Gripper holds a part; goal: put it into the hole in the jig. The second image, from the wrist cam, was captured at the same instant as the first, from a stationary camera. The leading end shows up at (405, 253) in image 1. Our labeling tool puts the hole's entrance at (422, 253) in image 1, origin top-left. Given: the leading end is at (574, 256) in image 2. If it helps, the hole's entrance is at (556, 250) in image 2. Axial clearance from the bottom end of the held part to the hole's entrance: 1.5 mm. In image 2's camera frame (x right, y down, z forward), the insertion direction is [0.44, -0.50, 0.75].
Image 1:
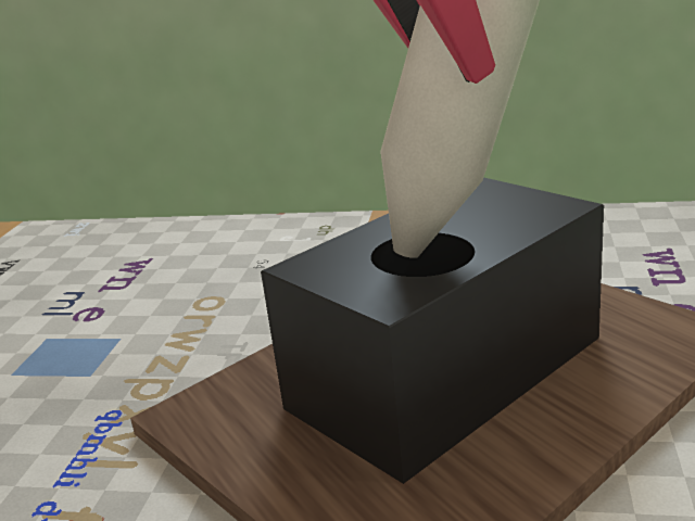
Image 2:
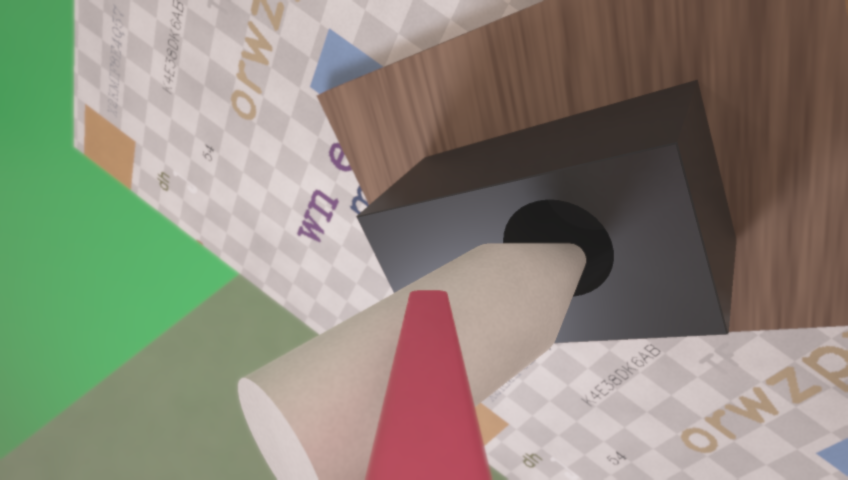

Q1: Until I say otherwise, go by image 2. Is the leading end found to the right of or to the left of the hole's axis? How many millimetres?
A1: 4.8 mm right
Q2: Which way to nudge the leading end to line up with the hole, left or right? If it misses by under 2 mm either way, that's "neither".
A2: Left
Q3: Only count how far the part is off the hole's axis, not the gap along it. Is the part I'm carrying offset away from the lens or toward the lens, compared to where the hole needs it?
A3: It's offset toward the lens.
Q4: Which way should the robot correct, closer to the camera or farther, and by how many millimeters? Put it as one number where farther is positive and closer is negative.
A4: +1.7 mm
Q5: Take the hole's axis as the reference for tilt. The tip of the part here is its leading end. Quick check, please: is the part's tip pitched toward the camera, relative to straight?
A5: Yes
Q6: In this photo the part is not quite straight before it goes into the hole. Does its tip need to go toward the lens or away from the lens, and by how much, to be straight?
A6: Away from the lens, 6°
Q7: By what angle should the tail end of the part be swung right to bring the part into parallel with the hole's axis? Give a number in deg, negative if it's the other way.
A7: 20
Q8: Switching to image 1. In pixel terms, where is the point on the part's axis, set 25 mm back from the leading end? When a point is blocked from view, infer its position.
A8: (430, 167)
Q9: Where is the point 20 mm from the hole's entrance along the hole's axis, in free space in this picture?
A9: (417, 186)
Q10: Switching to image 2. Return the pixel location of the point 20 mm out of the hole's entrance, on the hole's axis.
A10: (533, 292)
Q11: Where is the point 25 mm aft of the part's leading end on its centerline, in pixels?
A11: (509, 299)
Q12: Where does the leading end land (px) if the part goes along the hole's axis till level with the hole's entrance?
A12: (575, 253)
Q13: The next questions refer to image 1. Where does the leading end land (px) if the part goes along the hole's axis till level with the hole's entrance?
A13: (406, 257)
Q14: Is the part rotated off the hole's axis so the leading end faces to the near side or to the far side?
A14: Near side
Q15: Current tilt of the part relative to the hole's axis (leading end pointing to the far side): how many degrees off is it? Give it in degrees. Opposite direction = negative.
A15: -8
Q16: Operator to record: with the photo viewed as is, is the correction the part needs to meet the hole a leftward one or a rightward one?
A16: Rightward
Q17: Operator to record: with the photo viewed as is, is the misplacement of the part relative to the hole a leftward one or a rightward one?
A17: Leftward
